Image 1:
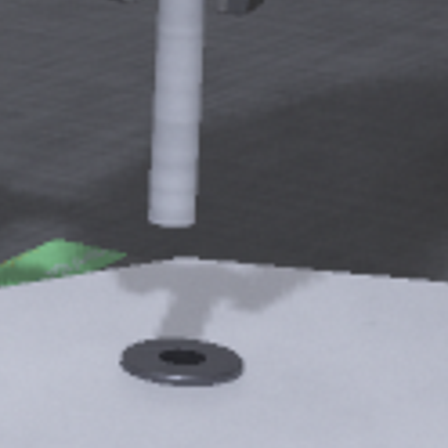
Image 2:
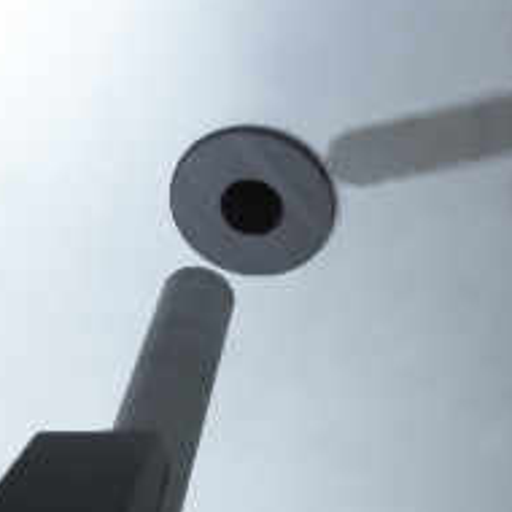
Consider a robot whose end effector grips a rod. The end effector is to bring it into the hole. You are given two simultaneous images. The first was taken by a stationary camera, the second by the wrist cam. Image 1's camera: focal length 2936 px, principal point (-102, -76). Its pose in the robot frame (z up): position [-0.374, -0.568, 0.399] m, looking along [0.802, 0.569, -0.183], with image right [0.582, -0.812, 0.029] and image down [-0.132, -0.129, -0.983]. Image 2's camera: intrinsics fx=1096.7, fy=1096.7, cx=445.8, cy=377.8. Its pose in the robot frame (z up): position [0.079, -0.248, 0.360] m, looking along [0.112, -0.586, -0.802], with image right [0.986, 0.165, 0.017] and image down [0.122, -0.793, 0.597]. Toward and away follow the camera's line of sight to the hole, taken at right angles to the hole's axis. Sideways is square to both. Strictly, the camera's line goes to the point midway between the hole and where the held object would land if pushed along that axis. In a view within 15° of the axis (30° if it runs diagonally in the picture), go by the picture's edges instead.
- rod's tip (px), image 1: (171, 219)
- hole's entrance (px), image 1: (182, 357)
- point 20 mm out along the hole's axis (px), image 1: (187, 249)
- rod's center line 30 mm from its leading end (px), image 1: (179, 54)
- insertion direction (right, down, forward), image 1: [-0.03, 0.98, 0.18]
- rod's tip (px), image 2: (198, 296)
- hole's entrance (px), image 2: (251, 207)
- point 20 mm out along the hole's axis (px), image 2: (230, 287)
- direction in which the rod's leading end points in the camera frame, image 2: [-0.02, -0.60, 0.80]
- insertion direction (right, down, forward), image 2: [-0.02, -0.60, 0.80]
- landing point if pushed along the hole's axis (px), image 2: (230, 192)
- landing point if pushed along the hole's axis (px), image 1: (165, 359)
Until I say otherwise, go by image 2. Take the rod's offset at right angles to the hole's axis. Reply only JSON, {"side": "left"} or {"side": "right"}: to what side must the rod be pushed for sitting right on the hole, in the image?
{"side": "right"}
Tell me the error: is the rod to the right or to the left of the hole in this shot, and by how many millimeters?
To the left, 3.2 millimeters
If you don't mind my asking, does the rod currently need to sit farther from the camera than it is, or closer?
farther
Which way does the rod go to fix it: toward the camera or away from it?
Away from the camera, 1.3 mm.
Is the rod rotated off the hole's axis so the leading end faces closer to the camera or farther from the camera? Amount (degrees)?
0 degrees
